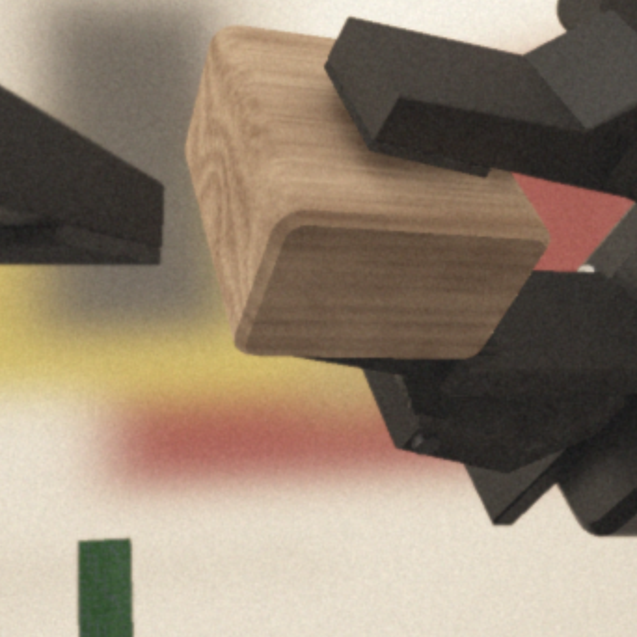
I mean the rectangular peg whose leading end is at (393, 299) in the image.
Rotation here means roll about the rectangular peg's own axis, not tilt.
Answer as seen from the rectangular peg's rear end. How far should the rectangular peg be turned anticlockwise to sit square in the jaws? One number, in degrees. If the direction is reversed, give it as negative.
8.8
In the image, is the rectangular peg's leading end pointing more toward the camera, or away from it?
toward
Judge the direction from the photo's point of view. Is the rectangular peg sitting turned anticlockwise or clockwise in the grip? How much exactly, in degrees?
8.8 deg anticlockwise
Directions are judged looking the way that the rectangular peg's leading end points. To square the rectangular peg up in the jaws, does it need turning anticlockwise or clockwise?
anticlockwise
